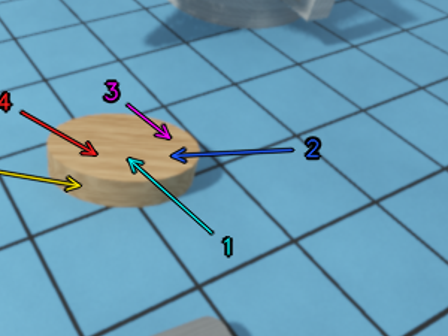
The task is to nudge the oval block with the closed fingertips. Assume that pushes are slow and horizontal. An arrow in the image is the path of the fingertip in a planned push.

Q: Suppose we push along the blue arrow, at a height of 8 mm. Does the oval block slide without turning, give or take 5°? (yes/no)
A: yes

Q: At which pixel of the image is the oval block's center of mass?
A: (121, 158)

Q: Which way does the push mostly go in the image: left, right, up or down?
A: left

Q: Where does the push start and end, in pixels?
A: From (292, 149) to (172, 155)
